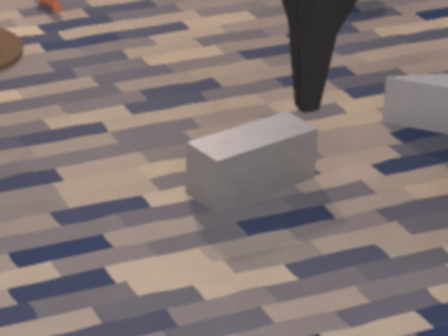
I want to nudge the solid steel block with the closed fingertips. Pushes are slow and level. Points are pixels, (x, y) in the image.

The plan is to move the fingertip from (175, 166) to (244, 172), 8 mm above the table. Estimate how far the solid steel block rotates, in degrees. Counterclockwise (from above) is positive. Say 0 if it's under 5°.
16
